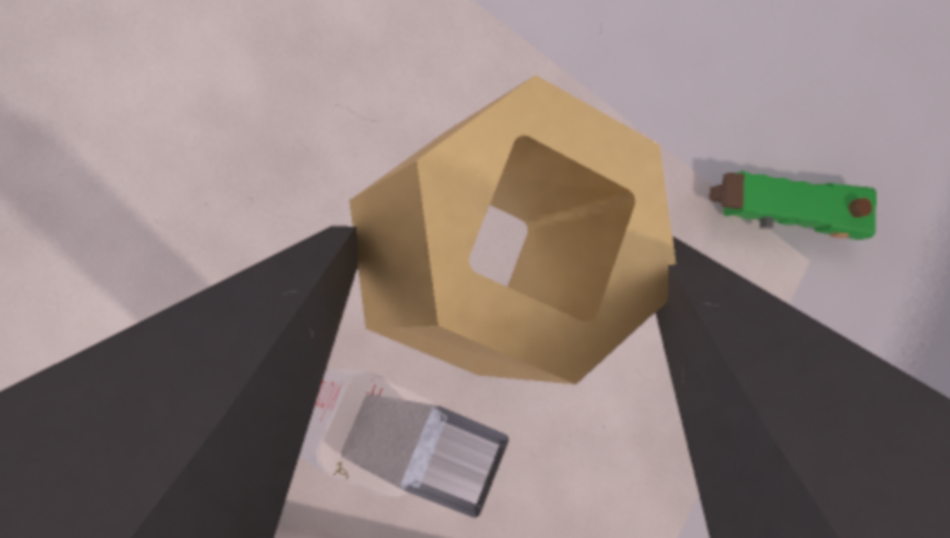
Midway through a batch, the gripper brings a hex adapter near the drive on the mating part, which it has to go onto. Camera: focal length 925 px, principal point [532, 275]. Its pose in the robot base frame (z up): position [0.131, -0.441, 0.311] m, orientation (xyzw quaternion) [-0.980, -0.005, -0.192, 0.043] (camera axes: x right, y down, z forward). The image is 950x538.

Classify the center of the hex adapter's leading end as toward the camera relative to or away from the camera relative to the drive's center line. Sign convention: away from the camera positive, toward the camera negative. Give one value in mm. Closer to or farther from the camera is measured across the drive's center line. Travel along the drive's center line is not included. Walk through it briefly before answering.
Leading end at [461, 253], drive at [460, 463]
Gap along the axis ≈ 27.3 mm
Pushed straight on, it lands at [401, 273]
Its miss has a component of 69.8 px toward the camera
Scale that way ≈ 6.9 px/mm
Offset = 69.8 / 6.9 = 10.1 mm
Answer: -10.1

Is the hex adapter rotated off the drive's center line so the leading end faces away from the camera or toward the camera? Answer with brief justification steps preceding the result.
If it were straight, the hex adapter would be seen about 19° from end-on
It's seen about 21° from end-on
Its tail end leans 21 - 19 = 2° away from the camera, so its leading end points toward the camera
Answer: toward

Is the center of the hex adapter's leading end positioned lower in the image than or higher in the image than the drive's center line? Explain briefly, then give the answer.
Leading end at [461, 253], drive at [460, 463]
Gap along the axis ≈ 27.3 mm
Pushed straight on, it lands at [401, 273]
Its miss has a component of 187.2 px up in the image
Scale that way ≈ 7.19 px/mm
Offset = 187.2 / 7.19 = 26.0 mm
Answer: higher

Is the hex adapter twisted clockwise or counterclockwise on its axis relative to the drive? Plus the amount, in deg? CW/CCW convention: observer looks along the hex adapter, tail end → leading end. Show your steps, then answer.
Across its leading end, its midline runs from [422, 352] to [497, 158]
Matched to the drive, that would run from [419, 351] to [500, 159]
So it's rolled about 2° counterclockwise
Answer: 2° counterclockwise

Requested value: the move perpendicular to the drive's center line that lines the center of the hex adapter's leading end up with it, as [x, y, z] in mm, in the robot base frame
[8.7, -26.5, 0.0]

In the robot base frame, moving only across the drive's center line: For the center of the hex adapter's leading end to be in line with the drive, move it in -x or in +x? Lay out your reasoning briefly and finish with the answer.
Move down in the image ≈ 26.0 mm, along [-0.05, -1.00, 0.00]
Move away from the camera ≈ 10.1 mm, along [1.00, -0.05, 0.00]
x: 26.0 × -0.05 + 10.1 × 1.0 = 8.8 mm
Answer: +x

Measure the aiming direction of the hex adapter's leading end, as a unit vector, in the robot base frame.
[-0.04, 0.02, -1.00]
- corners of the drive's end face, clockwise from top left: [442, 414], [506, 441], [479, 512], [412, 485]
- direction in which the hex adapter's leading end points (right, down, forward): [-0.41, 0.06, 0.91]
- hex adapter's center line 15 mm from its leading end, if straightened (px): [508, 237]
